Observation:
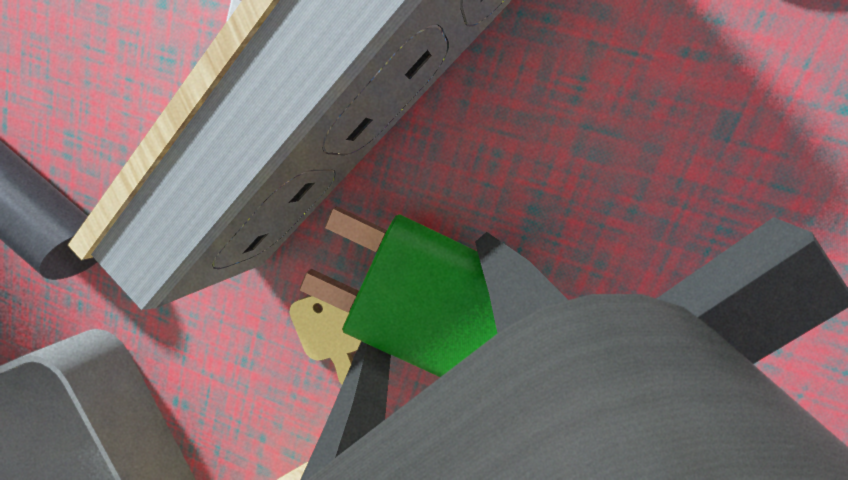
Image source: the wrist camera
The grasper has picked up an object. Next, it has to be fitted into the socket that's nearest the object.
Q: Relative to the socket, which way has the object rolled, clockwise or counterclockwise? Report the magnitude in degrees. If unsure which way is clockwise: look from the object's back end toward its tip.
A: 0°
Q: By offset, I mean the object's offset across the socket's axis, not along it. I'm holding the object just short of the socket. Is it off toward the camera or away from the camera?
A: It's off away from the camera.
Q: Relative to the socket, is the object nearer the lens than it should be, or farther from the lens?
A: Farther
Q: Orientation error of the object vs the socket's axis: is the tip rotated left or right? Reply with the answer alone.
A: left
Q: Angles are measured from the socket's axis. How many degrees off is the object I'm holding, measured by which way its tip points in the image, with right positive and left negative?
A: -22°
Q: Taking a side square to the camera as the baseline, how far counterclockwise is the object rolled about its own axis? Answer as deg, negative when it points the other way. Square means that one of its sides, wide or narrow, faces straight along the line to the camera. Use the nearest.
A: +24
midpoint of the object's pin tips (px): (316, 248)
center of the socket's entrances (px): (278, 218)
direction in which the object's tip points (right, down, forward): [-0.90, -0.43, -0.05]
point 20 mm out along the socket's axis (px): (324, 269)
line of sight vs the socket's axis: 74°
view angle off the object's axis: 79°
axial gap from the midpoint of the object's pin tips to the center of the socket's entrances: 13.0 mm
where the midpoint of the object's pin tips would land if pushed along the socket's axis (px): (287, 216)
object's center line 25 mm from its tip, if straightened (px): (372, 309)
